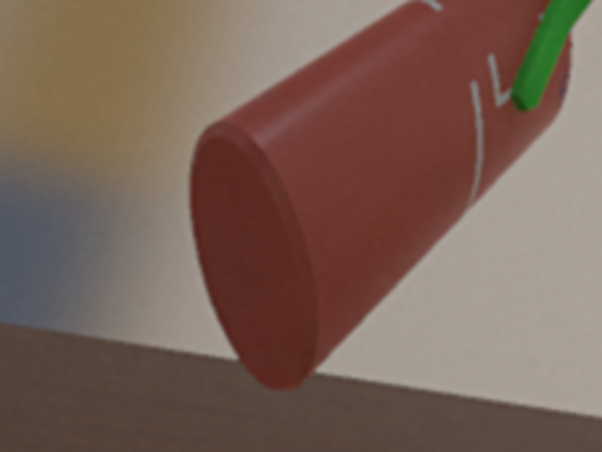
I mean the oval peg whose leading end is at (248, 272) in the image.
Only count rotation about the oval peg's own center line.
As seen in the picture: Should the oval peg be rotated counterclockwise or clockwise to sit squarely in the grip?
Counterclockwise
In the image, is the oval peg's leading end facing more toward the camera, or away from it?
Toward
